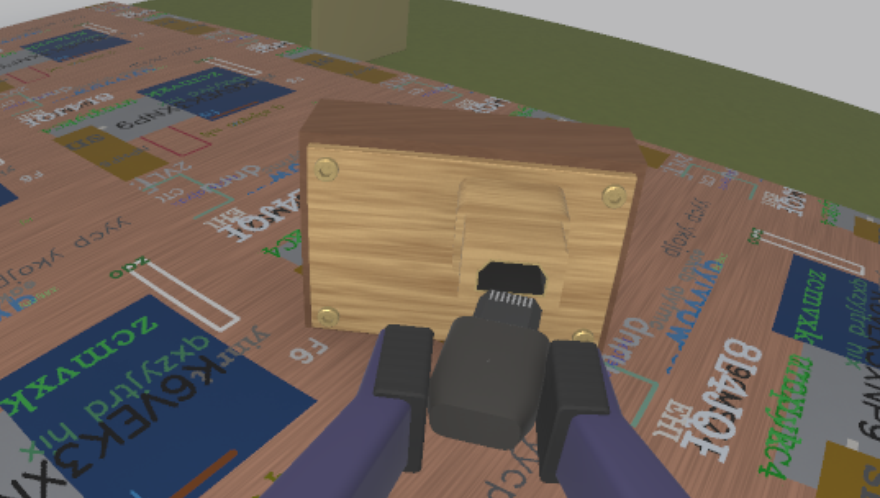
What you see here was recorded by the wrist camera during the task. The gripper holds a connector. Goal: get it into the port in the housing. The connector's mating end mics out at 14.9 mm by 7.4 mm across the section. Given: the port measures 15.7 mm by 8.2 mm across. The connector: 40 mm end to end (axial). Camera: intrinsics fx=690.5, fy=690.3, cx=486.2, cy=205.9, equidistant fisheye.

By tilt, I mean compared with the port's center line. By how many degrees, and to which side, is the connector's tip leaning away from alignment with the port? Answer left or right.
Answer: 11 degrees, right
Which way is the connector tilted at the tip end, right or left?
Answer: Right
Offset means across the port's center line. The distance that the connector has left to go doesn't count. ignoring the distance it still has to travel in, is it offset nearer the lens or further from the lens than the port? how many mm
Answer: further from the lens, 5.9 mm
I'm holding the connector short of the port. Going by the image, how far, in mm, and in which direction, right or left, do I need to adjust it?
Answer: 0.7 mm, right
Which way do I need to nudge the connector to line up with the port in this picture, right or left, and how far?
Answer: Right, 0.7 mm
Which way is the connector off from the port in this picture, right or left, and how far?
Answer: Left, 0.7 mm
